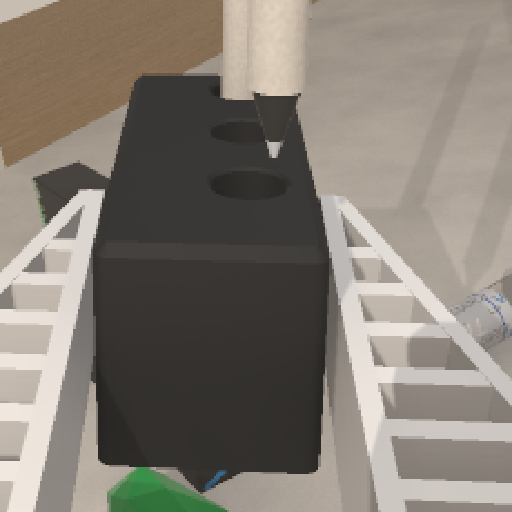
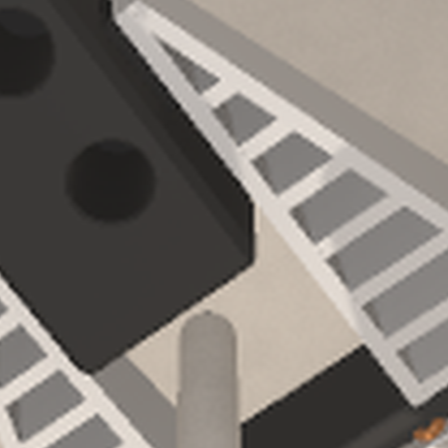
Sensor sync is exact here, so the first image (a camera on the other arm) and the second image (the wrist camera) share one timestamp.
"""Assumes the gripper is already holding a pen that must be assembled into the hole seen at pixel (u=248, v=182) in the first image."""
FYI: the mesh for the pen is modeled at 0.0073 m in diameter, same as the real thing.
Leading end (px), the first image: (274, 156)
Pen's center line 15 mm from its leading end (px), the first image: (278, 39)
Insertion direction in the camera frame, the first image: [0.01, 0.95, 0.31]
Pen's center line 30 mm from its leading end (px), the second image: (208, 406)

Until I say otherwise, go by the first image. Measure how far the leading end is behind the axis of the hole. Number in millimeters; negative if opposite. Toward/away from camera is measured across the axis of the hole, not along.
-18.9
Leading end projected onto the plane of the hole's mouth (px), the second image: (207, 280)
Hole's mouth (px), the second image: (110, 182)
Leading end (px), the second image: (207, 312)
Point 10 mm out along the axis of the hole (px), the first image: (250, 117)
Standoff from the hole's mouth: 11.7 mm
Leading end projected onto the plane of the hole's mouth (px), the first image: (271, 242)

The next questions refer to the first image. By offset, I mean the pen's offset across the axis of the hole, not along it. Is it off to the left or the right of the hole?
right
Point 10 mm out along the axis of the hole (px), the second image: (106, 206)
